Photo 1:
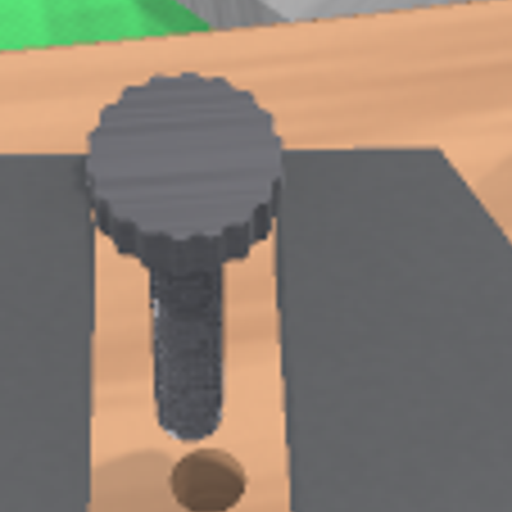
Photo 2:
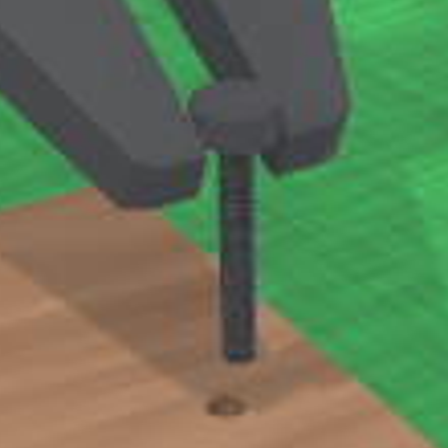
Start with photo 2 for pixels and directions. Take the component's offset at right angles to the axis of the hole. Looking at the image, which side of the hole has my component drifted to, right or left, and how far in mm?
Right, 1.3 mm
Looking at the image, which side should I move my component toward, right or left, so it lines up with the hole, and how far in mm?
Left, 1.3 mm
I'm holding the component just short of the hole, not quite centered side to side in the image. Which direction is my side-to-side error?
Rightward.
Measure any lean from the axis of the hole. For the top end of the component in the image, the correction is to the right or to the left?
right
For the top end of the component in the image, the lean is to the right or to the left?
left
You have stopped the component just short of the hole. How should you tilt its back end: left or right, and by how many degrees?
Right, 3°
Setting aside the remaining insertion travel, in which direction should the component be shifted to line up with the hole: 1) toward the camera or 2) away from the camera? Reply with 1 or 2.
2
